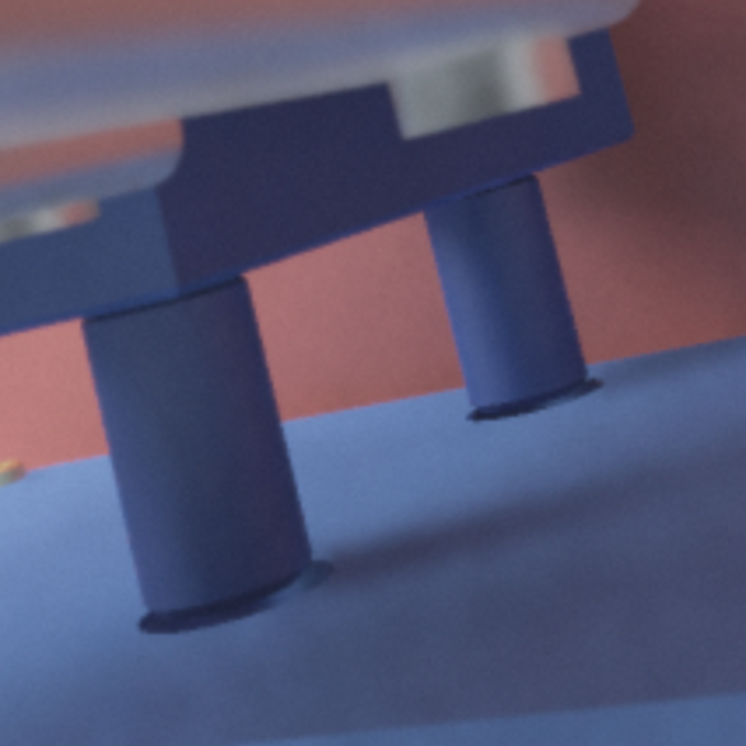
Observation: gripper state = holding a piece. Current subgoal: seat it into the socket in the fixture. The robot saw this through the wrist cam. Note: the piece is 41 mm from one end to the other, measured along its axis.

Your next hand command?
It's lined up and straight, so push it straight in.
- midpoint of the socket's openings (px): (411, 481)
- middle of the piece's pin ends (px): (407, 478)
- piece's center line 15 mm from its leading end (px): (335, 186)
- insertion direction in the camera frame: [0.25, 0.96, -0.11]

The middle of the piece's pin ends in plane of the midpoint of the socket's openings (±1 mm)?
yes
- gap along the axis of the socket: 0 mm
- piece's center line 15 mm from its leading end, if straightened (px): (335, 186)
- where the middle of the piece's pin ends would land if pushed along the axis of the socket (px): (407, 481)
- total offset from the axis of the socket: 0 mm
